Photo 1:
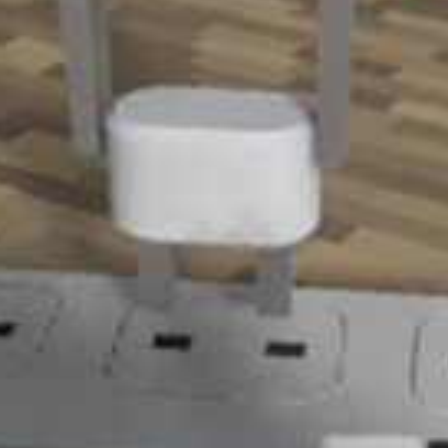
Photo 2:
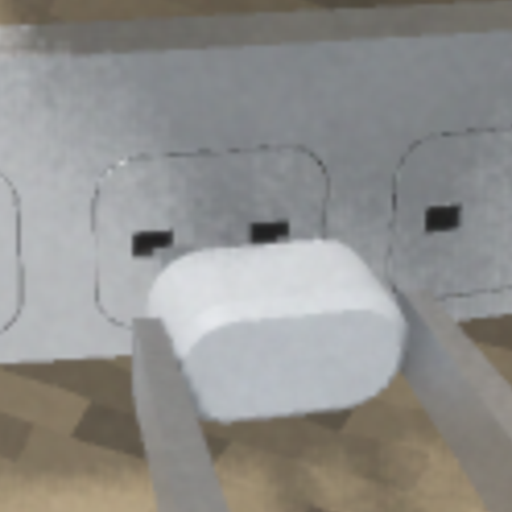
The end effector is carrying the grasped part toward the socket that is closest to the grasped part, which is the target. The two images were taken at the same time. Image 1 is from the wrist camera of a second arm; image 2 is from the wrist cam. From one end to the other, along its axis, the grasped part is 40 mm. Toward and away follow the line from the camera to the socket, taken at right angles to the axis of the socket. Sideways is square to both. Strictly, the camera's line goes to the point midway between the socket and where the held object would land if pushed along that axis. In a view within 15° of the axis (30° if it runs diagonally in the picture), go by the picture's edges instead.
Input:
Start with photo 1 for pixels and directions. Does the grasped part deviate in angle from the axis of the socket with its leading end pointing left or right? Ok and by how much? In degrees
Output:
0.0°
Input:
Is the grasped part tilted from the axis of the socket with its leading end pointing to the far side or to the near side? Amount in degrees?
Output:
0.0°
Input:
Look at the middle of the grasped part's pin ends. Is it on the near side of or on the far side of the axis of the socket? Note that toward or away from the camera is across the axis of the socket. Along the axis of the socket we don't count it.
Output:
Near side
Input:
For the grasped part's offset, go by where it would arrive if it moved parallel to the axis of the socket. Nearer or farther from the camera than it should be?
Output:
nearer
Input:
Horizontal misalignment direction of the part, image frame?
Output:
left
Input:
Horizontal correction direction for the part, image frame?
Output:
right
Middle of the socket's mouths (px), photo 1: (228, 345)
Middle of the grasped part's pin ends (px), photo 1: (216, 310)
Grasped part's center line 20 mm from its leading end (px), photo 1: (214, 215)
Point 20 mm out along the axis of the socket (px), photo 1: (227, 254)
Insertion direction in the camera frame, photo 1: [0.01, 0.81, 0.58]
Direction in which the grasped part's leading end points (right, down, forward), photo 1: [0.01, 0.81, 0.58]
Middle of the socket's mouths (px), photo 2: (212, 240)
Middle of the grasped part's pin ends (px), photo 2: (233, 250)
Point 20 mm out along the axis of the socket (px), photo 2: (236, 288)
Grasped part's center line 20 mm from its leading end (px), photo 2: (260, 302)
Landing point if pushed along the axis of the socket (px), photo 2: (222, 230)
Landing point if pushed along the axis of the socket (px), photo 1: (217, 349)
